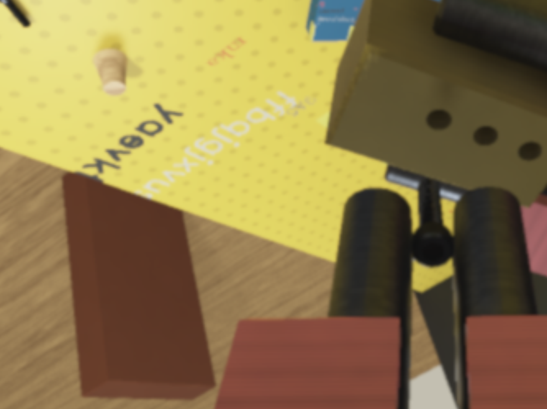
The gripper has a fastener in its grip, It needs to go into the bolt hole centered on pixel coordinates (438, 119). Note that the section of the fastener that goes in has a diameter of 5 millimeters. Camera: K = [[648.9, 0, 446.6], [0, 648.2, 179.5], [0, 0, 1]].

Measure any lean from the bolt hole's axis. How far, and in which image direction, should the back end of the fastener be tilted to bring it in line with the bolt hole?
2° to the left

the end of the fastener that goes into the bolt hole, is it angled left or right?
left

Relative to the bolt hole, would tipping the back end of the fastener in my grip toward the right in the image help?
No

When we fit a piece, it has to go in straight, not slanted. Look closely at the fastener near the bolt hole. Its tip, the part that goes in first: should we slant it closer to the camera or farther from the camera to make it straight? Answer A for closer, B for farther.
A

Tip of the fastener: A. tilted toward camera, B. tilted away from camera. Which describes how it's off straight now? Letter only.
B

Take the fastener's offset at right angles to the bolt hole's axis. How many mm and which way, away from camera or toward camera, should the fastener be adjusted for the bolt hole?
12 mm toward the camera.

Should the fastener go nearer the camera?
Yes

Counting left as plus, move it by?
-3 mm

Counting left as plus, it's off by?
3 mm

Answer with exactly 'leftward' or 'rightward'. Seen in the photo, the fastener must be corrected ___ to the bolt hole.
rightward
